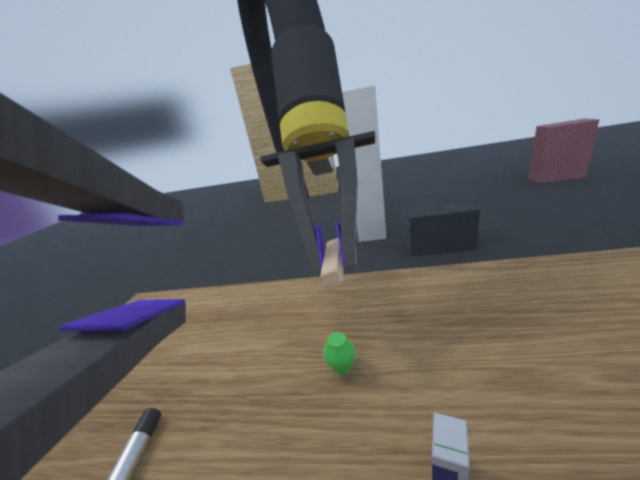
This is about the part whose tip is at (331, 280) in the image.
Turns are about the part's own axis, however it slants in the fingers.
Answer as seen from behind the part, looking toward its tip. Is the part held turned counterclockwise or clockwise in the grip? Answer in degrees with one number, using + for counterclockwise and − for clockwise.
-12
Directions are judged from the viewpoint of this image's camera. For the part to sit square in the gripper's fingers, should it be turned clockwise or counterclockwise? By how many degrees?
Clockwise, 12°
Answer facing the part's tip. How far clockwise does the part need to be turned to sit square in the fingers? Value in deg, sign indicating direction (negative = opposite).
12
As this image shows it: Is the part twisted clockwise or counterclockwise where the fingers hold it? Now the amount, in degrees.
Counterclockwise, 12°
